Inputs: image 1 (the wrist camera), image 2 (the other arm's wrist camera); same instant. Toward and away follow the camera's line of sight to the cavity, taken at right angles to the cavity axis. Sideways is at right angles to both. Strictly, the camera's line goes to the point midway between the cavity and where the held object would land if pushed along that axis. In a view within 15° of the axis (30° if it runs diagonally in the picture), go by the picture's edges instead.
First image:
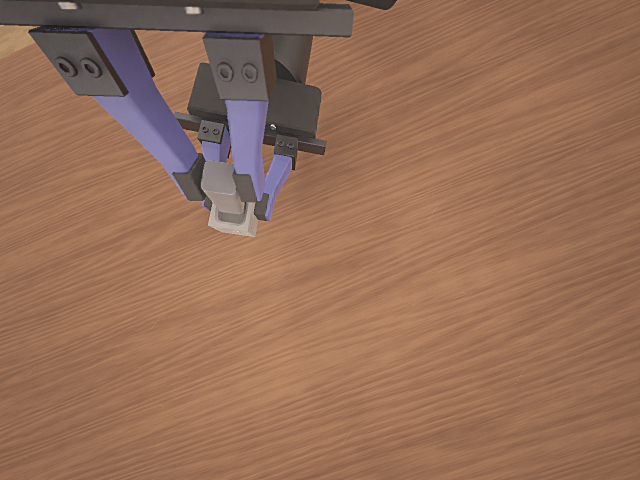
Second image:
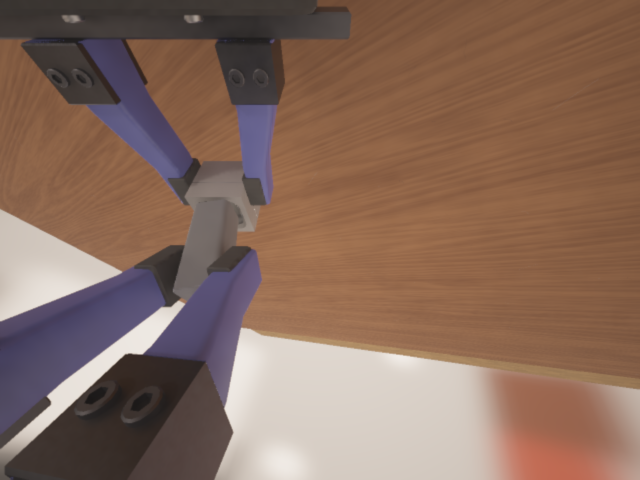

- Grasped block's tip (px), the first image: (232, 201)
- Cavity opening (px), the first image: (231, 209)
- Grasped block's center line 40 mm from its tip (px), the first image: (222, 181)
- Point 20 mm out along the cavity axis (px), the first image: (222, 201)
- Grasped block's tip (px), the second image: (218, 212)
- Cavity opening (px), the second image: (222, 216)
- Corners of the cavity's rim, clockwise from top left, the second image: (198, 203), (234, 203), (244, 226), (212, 226)
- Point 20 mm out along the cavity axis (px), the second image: (212, 246)
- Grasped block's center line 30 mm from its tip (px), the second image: (209, 262)
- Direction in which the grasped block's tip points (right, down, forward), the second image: [-0.15, -0.80, 0.58]
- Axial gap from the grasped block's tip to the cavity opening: 2.3 mm
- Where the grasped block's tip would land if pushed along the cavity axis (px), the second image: (219, 209)
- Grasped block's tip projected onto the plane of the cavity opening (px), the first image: (233, 202)
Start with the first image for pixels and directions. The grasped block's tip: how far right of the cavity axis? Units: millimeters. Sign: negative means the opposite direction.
0.8
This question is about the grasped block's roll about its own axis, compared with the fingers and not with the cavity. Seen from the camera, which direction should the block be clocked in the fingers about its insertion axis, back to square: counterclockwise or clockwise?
counterclockwise
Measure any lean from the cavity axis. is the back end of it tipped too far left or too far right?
right
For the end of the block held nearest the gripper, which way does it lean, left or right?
right
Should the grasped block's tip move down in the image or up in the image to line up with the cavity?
Down
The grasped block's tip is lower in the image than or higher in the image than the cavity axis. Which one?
Higher
